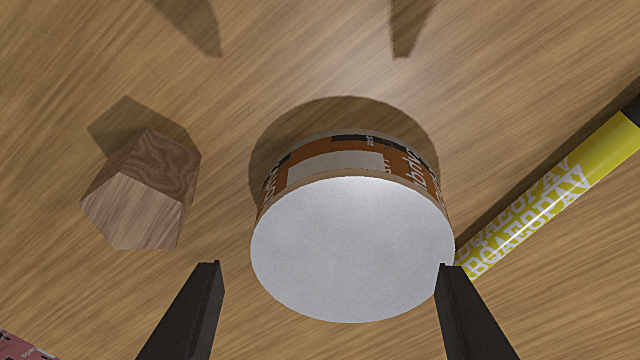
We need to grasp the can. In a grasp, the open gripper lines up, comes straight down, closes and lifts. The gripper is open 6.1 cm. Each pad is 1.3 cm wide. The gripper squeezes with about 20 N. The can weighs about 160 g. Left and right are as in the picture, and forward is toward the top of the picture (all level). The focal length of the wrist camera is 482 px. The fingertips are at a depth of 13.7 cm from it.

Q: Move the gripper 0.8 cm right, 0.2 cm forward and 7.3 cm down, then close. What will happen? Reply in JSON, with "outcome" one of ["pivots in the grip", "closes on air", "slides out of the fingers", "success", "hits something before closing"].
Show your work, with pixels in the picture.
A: Open fingertips: [274, 137] and [425, 139]
Their height above the table: 1.1 cm
Way in: clear.
The fingers overlap it by 2.4 cm from their tips.
They meet a corner or a slope.
That's too steep for friction to hold.
Answer: {"outcome": "slides out of the fingers"}
